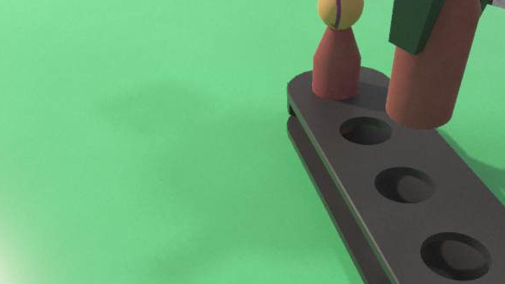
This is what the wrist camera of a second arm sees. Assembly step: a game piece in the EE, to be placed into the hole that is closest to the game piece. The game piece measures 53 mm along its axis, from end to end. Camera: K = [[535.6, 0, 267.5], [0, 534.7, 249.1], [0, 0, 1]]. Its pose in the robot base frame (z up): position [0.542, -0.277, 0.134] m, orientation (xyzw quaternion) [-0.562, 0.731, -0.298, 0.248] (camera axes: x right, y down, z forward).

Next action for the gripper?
Tilt the game piece's back end 5 degrees away from the viewer, pivoting on its leading end. Then slide it straight in.
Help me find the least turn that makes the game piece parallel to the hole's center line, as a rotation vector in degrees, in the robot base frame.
[1, 5, 0]
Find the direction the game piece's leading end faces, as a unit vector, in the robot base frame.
[0.08, -0.02, -1.00]
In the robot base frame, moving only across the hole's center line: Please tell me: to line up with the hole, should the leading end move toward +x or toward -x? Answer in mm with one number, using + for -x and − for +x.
0.0
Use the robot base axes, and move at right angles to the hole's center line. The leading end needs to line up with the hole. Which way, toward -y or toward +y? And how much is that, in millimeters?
0.0 mm
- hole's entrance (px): (404, 184)
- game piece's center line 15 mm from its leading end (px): (430, 57)
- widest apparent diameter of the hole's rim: 61 px
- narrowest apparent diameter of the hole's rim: 36 px
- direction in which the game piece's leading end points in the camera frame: [0.03, 0.65, 0.76]
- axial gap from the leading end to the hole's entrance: 23.9 mm
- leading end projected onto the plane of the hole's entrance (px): (404, 184)
